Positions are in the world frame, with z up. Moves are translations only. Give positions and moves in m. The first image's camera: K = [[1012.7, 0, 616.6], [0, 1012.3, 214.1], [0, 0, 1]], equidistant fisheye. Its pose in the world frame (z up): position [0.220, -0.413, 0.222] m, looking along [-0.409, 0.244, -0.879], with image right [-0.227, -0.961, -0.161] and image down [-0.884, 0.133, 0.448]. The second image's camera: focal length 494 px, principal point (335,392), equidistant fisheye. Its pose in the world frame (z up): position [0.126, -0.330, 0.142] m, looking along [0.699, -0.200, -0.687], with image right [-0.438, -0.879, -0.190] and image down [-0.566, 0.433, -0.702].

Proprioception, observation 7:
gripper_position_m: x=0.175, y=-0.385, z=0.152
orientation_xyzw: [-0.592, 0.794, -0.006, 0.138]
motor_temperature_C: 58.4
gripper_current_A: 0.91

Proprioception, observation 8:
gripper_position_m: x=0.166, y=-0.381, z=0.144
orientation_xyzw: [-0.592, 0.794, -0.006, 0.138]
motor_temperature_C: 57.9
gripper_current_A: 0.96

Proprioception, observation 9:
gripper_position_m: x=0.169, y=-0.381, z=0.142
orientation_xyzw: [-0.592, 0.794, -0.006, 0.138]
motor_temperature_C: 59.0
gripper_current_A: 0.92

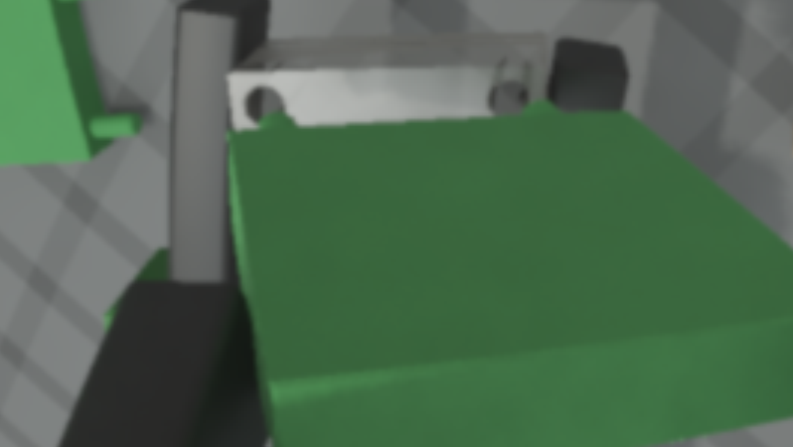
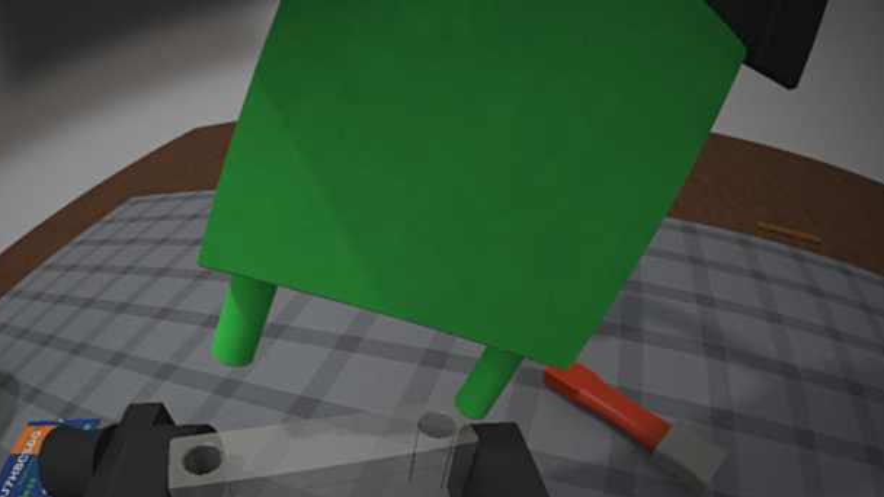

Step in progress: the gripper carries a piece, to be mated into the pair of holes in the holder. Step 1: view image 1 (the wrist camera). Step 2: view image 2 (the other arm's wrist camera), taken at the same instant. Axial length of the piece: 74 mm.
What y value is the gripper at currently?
-0.381 m

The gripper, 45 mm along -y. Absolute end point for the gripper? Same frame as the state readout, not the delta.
x=0.169, y=-0.426, z=0.142

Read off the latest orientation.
[-0.592, 0.794, -0.006, 0.138]

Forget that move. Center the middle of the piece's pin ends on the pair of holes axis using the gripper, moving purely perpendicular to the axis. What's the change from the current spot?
x=0.001, y=0.006, z=0.001
